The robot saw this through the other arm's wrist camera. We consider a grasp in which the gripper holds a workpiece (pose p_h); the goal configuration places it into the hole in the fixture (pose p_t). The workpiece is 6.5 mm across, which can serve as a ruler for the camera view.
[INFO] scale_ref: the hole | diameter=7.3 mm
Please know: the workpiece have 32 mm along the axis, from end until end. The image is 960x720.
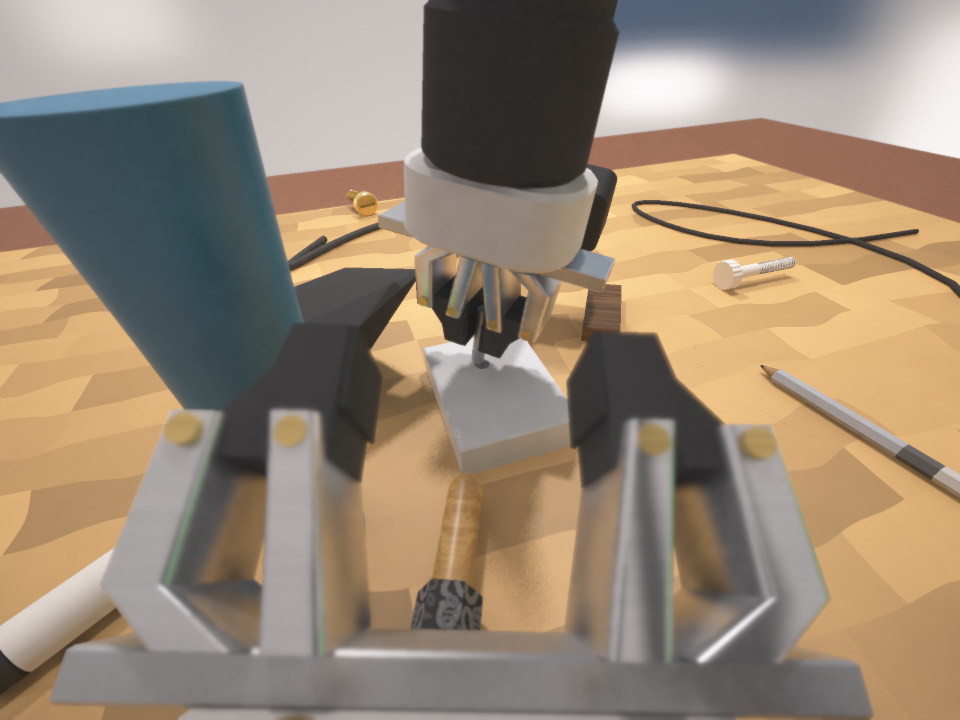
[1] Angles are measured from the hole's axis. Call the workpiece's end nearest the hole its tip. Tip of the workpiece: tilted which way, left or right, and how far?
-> 8.7° to the left

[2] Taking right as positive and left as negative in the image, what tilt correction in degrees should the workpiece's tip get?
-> 8.7°

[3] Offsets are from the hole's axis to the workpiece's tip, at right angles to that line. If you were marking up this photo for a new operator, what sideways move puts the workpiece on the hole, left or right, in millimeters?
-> Right, 2.4 mm
